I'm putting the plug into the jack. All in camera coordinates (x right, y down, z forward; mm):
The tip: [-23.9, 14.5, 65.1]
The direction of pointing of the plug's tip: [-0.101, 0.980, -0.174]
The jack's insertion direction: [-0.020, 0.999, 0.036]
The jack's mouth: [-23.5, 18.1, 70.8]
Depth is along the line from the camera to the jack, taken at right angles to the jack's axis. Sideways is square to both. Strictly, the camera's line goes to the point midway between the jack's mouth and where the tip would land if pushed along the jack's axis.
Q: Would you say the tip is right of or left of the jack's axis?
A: left

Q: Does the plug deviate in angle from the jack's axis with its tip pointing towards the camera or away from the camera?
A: towards

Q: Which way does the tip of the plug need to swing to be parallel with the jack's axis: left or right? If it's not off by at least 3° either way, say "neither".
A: right

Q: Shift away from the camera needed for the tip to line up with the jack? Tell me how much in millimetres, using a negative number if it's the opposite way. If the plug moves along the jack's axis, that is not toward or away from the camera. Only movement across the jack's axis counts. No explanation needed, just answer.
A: 5.1
